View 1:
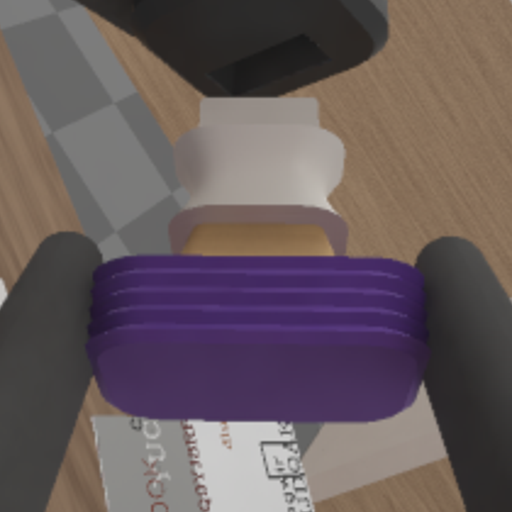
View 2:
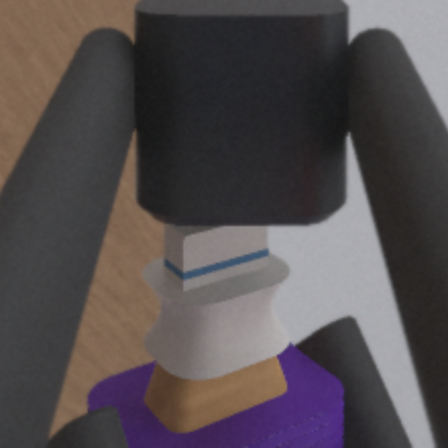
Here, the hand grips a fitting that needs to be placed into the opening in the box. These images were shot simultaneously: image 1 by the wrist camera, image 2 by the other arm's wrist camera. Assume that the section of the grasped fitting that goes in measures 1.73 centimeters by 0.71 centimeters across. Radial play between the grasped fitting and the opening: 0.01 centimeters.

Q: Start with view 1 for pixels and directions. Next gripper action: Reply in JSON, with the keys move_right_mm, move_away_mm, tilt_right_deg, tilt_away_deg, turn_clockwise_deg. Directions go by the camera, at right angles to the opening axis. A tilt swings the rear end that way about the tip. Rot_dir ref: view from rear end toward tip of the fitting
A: {"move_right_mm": 1.2, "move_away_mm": -1.9, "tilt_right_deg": 0, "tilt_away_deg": 0, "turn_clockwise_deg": -33}
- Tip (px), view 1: [259, 111]
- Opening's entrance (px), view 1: [267, 67]
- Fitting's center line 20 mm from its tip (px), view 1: [258, 228]
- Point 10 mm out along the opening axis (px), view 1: [267, 121]
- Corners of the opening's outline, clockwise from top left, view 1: [207, 74], [304, 34], [329, 60], [234, 98]
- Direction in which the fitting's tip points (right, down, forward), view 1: [0.03, -0.83, 0.55]
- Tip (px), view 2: [216, 219]
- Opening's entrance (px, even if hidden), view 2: [228, 183]
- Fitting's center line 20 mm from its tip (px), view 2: [216, 327]
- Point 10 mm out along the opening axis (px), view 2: [228, 239]
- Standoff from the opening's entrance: 6.7 mm
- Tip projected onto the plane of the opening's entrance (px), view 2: [216, 181]
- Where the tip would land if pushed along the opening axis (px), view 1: [259, 75]
